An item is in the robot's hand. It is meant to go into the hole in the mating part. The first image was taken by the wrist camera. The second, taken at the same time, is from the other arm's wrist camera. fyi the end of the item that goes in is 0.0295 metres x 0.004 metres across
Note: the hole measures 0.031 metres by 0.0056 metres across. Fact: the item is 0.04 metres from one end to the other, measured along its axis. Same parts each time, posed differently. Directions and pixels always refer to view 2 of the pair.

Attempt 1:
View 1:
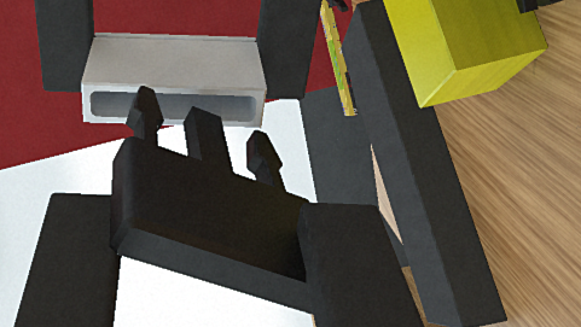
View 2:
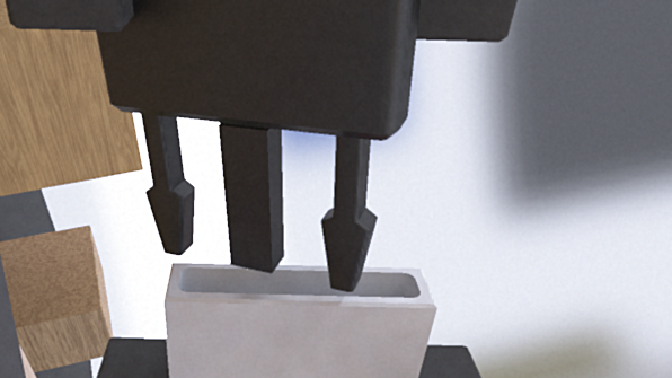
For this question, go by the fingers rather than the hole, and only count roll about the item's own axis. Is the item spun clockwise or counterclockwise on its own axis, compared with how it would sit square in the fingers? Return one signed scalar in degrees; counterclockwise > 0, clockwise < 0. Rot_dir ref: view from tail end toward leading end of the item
-23.9

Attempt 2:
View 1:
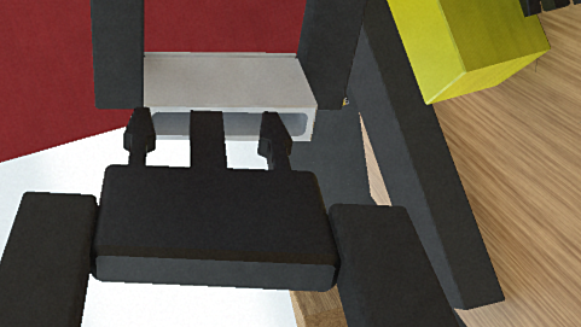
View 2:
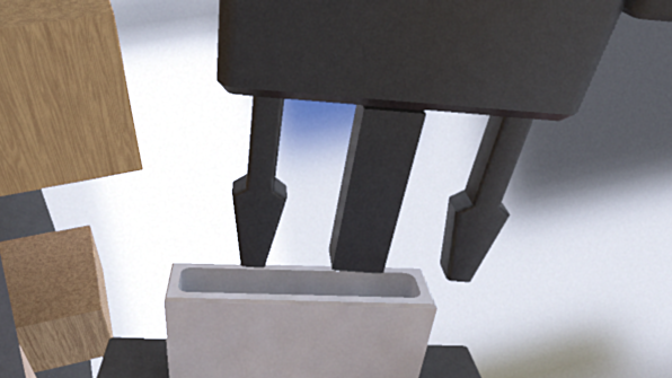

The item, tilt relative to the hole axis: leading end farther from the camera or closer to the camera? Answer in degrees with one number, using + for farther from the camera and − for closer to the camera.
+0.8

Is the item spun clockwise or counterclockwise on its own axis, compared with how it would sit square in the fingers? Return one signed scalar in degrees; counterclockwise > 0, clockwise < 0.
0.0

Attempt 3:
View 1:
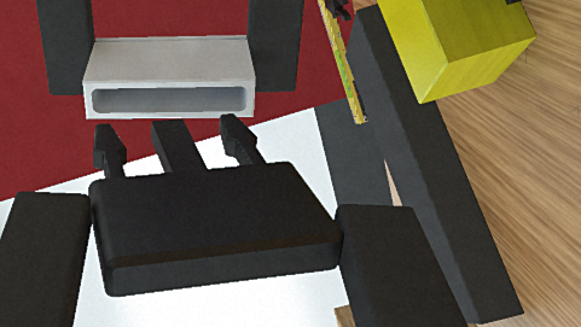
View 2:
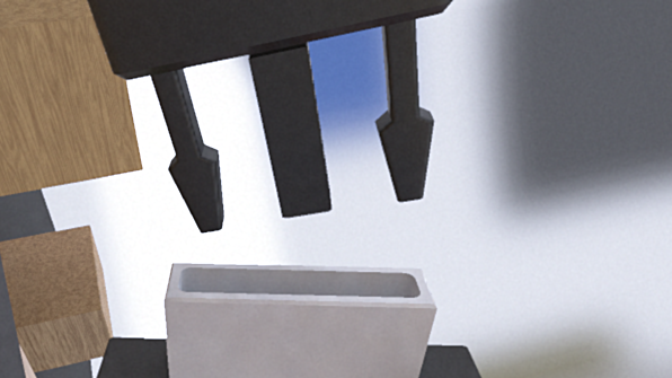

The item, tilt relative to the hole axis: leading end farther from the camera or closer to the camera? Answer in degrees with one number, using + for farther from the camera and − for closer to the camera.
+2.4

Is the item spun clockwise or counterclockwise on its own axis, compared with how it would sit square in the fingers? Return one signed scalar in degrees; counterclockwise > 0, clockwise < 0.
+0.2

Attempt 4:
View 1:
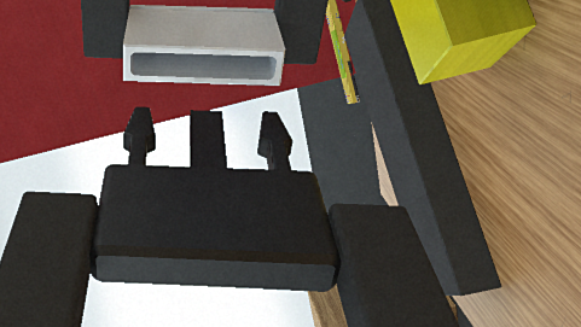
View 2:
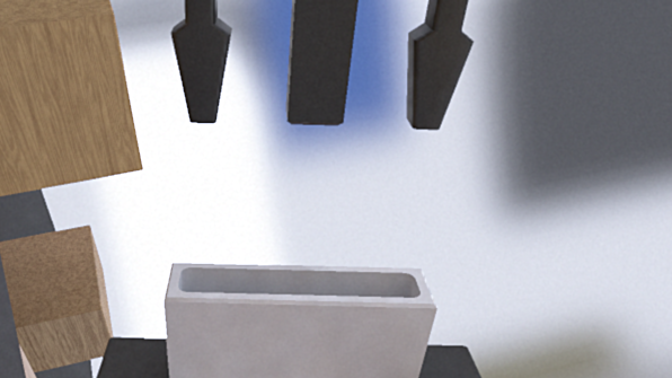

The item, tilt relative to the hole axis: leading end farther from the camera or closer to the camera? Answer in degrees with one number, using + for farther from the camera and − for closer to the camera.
0.0

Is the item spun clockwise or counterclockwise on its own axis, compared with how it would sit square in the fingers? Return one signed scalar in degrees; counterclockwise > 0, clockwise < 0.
0.0

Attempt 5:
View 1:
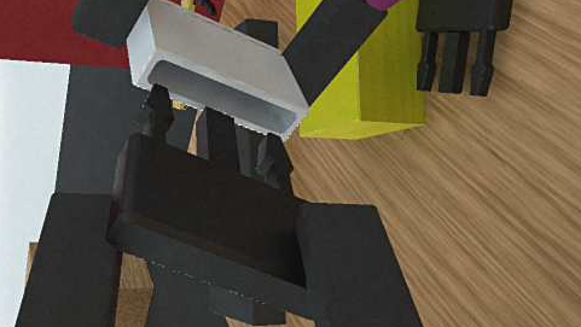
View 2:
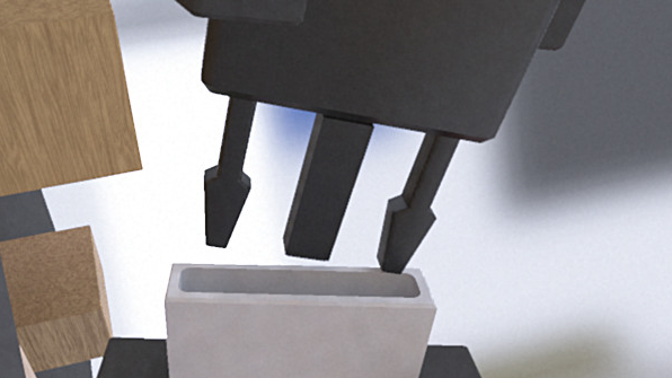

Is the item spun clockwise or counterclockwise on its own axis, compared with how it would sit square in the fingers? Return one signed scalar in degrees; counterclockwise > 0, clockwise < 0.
-23.9

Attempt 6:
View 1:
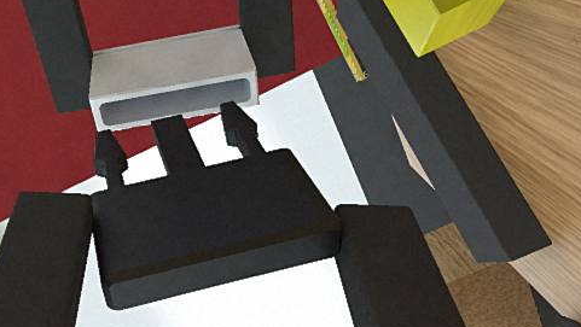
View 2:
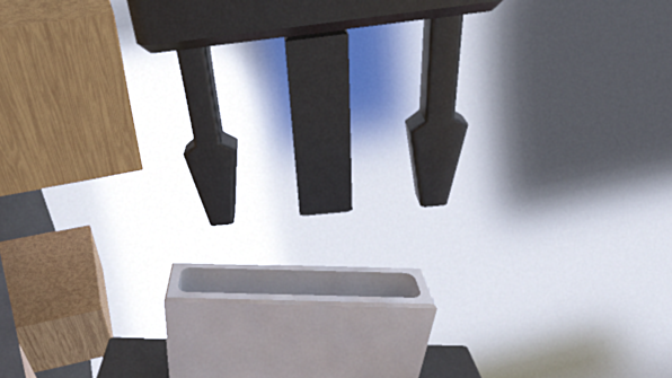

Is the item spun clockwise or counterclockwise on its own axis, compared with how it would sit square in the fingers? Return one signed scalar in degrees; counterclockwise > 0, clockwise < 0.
+9.9
